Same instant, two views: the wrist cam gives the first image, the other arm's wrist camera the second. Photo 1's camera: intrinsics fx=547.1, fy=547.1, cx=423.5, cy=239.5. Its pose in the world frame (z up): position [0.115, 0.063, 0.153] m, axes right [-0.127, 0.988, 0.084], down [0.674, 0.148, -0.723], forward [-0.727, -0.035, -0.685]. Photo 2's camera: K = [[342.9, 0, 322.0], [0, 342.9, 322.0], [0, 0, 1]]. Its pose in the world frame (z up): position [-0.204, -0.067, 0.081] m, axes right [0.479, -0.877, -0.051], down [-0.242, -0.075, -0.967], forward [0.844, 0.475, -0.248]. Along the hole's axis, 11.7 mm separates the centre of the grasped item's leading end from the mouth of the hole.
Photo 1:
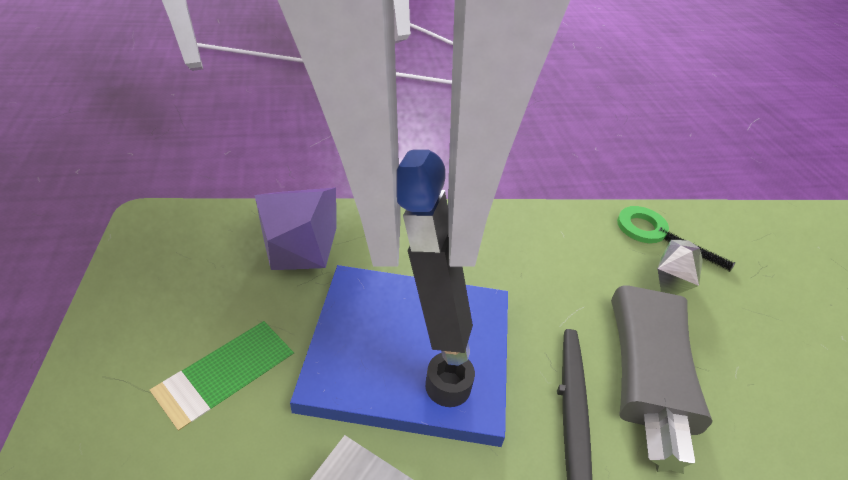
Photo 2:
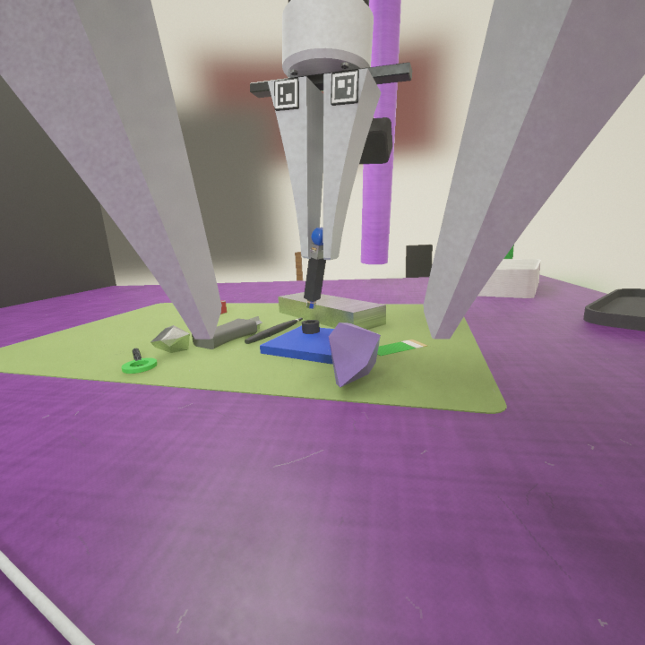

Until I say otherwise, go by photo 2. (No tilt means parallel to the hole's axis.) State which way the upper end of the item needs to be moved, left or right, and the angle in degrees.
Left, 11 degrees
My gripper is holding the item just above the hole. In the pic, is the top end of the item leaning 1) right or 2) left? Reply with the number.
1
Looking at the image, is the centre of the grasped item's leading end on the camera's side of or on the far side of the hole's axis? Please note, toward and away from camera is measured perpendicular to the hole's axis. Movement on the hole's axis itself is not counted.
far side
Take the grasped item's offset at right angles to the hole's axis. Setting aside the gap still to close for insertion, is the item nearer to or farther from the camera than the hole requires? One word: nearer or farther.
farther
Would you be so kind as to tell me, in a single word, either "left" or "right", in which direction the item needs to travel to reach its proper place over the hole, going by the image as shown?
left
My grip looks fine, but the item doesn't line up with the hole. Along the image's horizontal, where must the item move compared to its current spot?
To the left of it.
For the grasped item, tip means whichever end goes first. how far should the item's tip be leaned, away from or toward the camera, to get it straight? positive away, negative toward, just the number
-13°
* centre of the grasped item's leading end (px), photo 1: [456, 355]
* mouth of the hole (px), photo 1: [451, 371]
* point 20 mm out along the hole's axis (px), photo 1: [460, 330]
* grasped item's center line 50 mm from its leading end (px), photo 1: [424, 205]
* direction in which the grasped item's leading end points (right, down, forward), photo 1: [0.18, 0.80, 0.58]
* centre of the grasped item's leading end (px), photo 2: [310, 306]
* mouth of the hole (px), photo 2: [310, 321]
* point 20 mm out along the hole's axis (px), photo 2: [308, 297]
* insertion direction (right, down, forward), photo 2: [0.05, 0.97, 0.25]
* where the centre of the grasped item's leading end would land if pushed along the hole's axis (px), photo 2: [311, 321]
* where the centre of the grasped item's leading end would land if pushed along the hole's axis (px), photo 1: [451, 378]
